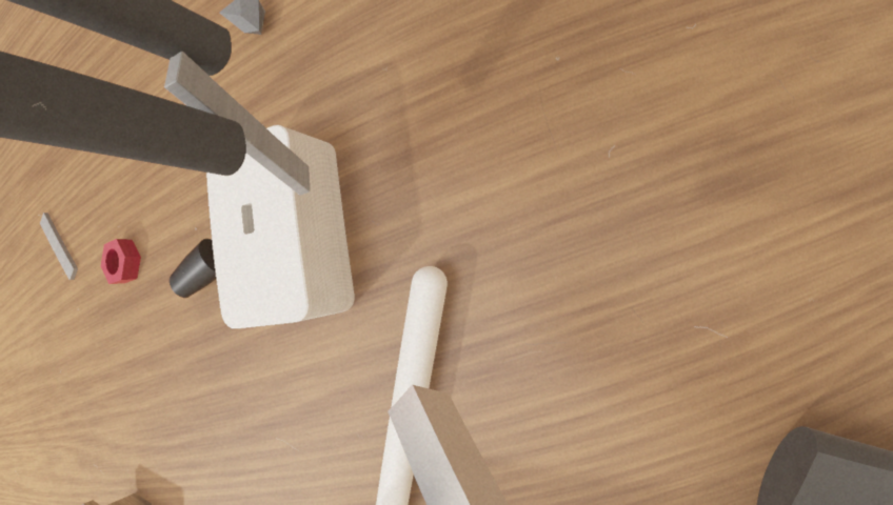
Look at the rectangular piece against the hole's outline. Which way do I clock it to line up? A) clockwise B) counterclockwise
A

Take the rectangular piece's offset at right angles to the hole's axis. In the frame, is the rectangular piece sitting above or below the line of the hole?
Above

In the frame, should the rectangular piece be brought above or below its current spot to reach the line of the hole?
Below

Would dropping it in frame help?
Yes

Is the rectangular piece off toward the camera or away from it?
toward

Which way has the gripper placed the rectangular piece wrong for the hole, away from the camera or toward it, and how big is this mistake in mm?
Toward the camera, 26.4 mm.

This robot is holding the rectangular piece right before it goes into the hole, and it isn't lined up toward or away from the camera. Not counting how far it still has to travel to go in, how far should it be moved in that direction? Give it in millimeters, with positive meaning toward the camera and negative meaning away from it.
-26.4 mm

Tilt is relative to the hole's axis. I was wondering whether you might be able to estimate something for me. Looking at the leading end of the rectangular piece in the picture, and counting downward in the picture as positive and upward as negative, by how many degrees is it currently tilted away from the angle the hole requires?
+18°

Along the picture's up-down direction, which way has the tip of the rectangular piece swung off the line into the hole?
Downward

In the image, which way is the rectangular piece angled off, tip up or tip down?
Tip down
